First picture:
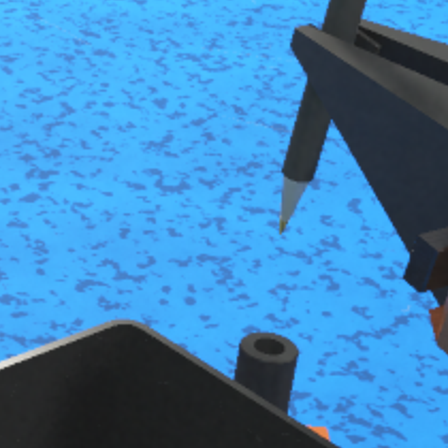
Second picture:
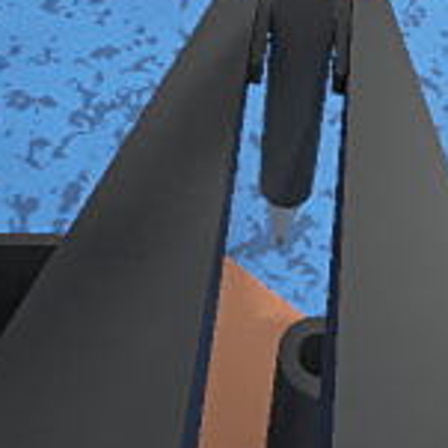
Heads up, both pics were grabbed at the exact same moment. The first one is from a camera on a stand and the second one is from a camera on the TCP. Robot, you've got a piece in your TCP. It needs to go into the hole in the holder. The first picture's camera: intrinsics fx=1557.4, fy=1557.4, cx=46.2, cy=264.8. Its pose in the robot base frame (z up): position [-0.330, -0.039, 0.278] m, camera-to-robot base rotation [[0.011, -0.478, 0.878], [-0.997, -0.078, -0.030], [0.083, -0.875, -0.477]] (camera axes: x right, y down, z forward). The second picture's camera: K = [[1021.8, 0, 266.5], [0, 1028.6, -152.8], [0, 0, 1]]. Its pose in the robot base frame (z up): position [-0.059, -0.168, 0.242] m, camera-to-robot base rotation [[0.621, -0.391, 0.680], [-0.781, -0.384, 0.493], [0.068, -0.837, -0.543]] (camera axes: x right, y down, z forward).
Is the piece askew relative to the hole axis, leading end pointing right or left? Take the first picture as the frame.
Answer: Left
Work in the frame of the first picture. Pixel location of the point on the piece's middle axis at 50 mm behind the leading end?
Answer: [329, 65]
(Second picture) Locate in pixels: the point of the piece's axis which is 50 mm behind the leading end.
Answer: [299, 53]
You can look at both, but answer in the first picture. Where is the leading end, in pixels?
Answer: [280, 233]
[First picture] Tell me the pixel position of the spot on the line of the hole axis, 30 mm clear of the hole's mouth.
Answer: [286, 252]
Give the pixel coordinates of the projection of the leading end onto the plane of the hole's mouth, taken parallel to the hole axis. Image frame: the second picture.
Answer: [262, 385]
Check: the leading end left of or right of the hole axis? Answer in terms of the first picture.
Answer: Left
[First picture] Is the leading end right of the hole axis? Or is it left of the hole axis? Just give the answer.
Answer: Left
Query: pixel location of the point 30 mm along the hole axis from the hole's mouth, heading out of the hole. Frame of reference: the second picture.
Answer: [337, 257]
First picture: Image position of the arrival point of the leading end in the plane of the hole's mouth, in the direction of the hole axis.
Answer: [256, 368]
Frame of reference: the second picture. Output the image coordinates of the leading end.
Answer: [278, 244]
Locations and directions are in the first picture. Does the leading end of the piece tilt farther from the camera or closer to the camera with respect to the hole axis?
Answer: Farther
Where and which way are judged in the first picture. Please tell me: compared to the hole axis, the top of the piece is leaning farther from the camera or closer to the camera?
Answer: Closer
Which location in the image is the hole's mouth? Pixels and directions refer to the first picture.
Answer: [269, 346]
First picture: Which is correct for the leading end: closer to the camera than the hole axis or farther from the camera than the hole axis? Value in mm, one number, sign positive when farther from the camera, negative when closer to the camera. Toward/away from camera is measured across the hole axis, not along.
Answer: -12.7
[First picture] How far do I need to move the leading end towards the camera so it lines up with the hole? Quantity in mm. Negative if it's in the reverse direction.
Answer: -12.7
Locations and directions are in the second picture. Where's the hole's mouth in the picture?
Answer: [320, 354]
